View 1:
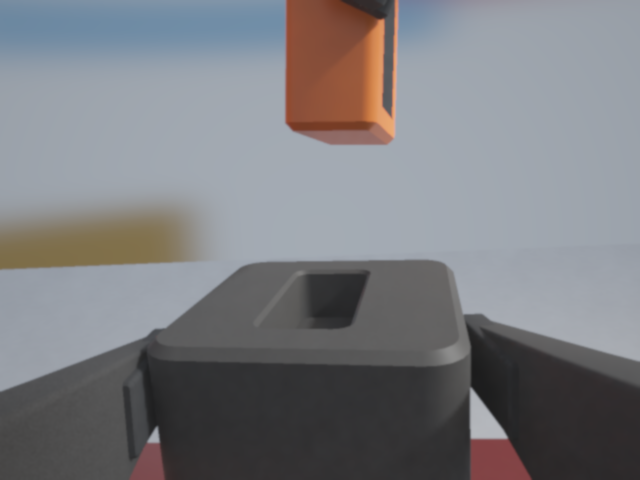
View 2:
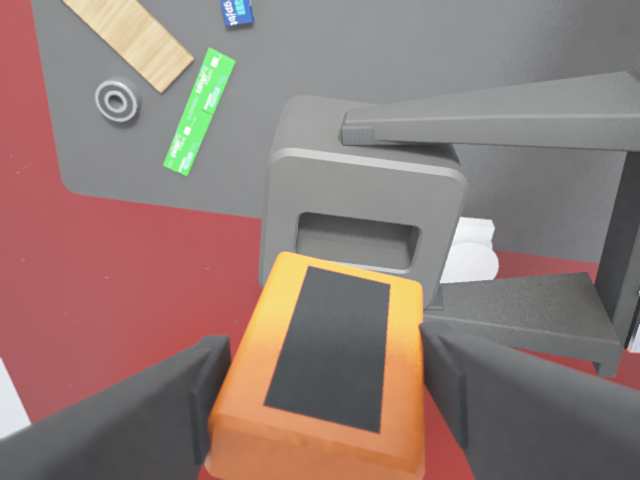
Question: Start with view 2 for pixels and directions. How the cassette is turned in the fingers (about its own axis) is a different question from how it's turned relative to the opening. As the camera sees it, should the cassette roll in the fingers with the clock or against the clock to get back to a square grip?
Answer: against the clock

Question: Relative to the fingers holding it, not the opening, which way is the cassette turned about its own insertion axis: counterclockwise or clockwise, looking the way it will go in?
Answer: Clockwise

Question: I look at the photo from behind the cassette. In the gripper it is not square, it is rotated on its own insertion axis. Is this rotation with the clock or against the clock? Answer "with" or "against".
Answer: with

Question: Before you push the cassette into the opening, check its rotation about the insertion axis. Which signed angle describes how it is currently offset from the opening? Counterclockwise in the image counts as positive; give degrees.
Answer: -2°

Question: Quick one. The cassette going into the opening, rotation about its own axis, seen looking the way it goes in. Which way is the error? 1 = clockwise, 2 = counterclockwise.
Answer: 1

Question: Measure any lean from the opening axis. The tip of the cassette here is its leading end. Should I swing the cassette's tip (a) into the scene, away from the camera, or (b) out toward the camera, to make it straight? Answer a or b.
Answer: b

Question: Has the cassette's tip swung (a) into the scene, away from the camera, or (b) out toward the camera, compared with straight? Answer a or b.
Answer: a

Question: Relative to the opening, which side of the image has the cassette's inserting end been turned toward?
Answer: Right

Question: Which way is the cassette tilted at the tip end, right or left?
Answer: Right

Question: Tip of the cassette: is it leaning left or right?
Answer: Right.

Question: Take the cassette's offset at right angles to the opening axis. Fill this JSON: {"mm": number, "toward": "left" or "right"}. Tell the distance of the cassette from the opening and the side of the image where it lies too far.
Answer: {"mm": 3, "toward": "left"}

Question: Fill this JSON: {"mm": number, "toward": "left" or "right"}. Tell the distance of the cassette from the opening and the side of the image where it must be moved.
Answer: {"mm": 3, "toward": "right"}

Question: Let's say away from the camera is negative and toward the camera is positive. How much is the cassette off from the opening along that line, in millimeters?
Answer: +7 mm

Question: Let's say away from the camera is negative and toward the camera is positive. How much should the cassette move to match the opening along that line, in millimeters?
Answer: -7 mm
